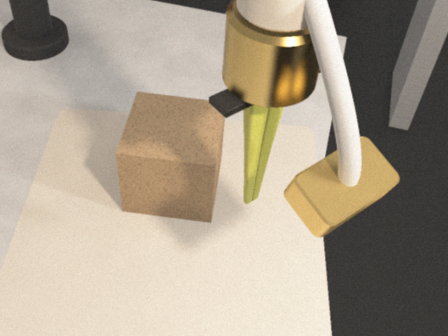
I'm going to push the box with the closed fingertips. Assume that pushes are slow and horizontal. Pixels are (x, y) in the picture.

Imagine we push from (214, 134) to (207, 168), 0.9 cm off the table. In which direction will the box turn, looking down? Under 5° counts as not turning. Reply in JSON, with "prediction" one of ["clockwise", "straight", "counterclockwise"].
{"prediction": "clockwise"}
